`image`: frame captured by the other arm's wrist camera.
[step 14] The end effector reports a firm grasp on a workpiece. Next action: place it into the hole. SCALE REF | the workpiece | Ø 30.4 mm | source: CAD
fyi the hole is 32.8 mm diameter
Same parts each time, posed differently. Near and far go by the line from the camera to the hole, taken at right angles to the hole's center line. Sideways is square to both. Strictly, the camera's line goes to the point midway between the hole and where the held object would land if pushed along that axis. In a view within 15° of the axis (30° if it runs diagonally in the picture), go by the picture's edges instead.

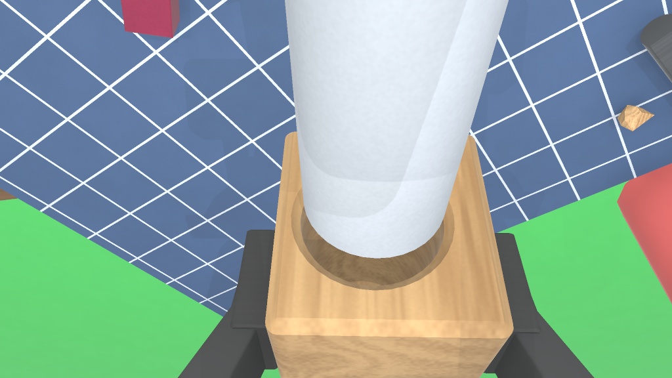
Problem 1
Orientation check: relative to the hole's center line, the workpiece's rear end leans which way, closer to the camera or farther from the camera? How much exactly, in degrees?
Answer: 0°

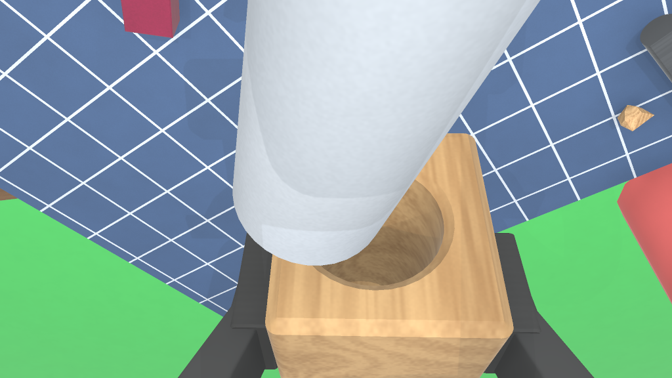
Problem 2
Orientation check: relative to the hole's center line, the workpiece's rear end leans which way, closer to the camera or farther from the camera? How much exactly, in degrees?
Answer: closer, 8°

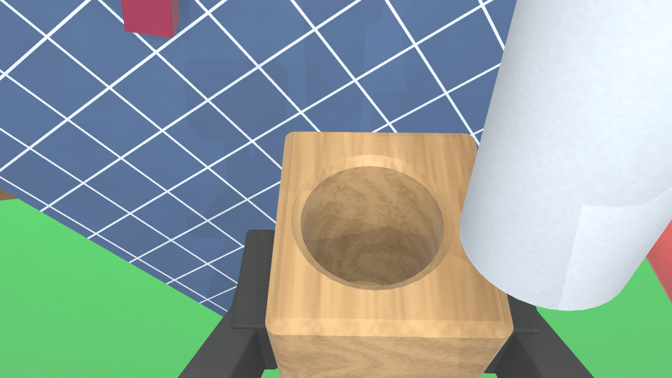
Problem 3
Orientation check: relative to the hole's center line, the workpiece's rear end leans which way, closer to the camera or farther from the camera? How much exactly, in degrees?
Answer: farther, 8°

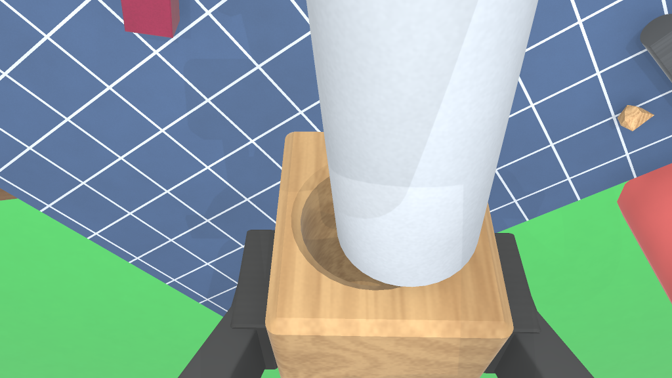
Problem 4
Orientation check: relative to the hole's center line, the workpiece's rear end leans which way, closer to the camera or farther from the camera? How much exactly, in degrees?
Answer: farther, 2°

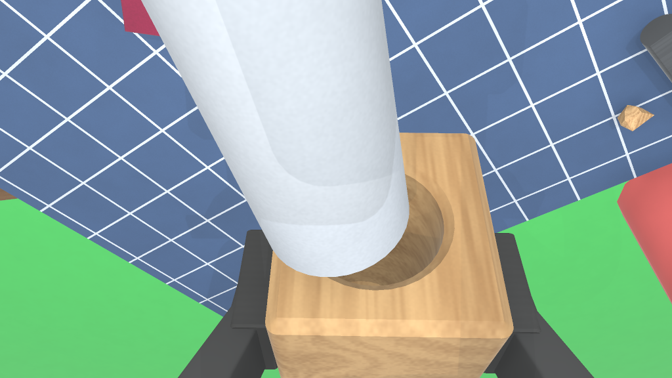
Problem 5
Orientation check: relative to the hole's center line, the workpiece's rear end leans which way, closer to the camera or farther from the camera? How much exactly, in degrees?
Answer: farther, 2°
